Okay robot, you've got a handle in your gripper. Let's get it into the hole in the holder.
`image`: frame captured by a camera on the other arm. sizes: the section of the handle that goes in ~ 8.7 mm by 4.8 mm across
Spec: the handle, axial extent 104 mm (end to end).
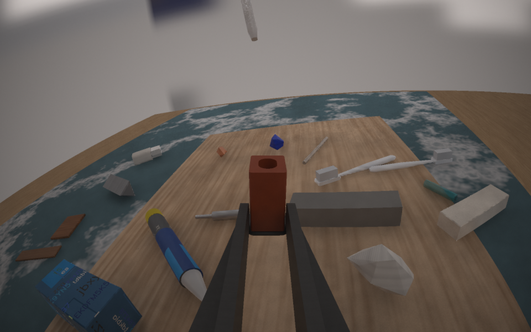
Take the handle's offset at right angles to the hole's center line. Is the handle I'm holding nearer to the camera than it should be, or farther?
It's farther than it should be.

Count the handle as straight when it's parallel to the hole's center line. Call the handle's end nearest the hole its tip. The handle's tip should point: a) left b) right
a

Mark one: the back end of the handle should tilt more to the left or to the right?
right

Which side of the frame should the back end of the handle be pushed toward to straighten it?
Right

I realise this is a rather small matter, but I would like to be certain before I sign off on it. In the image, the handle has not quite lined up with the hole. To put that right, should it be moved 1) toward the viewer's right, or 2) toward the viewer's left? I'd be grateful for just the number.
1

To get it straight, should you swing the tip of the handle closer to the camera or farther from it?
farther
